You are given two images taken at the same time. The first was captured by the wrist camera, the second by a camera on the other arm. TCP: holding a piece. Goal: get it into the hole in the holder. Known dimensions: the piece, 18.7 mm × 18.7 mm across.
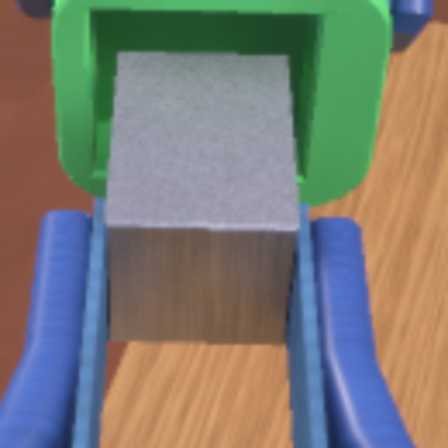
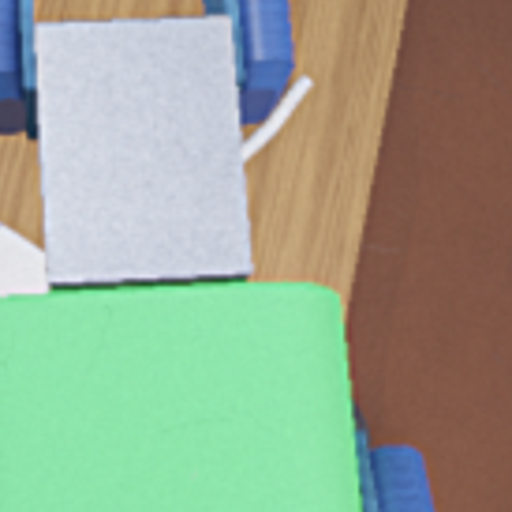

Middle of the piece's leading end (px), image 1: x=200, y=113
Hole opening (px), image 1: x=200, y=99
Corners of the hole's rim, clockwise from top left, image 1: x=88, y=11, x=319, y=17, x=301, y=178, x=94, y=173
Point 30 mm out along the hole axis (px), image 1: x=199, y=303
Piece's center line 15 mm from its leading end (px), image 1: x=199, y=209
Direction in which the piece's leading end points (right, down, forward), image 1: [0.02, -0.66, 0.75]
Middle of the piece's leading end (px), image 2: x=144, y=303
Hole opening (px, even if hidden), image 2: x=145, y=326
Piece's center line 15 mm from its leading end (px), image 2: x=134, y=156
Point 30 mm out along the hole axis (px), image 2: x=126, y=36
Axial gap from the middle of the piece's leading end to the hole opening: 2.3 mm
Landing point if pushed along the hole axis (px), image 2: x=145, y=326
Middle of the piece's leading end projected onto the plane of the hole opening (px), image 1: x=200, y=99
